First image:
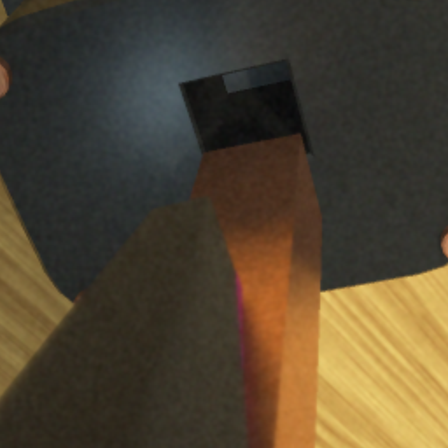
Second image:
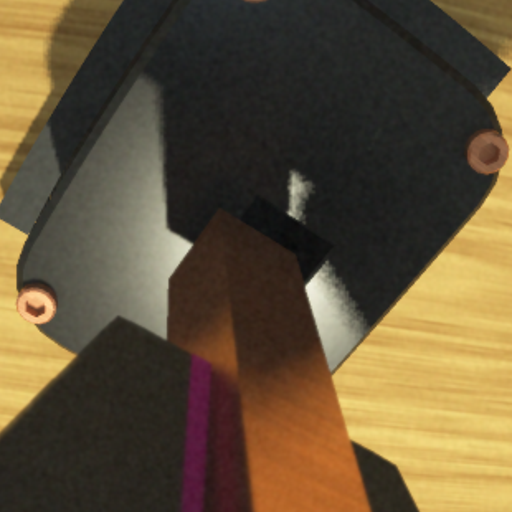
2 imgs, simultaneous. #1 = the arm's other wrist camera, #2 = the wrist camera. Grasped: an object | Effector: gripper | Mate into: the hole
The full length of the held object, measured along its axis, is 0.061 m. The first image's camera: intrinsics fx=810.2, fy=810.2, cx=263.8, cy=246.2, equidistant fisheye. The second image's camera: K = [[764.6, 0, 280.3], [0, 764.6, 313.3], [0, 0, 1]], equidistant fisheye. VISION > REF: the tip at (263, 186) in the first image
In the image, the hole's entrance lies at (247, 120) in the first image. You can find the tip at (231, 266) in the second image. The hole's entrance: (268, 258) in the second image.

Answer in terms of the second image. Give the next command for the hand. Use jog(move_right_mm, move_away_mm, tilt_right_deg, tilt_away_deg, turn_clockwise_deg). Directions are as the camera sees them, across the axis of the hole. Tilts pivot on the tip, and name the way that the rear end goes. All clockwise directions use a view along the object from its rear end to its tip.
jog(4.6, 2.6, -3, 0, 0)
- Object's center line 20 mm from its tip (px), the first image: (247, 293)
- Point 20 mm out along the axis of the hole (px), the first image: (235, 214)
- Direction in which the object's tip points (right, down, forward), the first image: [0.07, -0.55, 0.83]
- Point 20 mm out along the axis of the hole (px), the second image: (278, 342)
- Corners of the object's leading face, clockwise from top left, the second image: (219, 207), (295, 254), (243, 321), (168, 279)
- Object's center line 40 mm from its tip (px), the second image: (263, 506)
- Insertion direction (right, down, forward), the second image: [-0.07, -0.51, 0.86]
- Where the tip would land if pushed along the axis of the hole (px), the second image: (231, 242)
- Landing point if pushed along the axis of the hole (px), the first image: (266, 157)
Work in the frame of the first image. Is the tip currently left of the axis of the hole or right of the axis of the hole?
Right
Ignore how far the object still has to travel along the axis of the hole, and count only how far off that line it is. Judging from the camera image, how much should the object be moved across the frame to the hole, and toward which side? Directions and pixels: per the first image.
2.6 mm toward the left
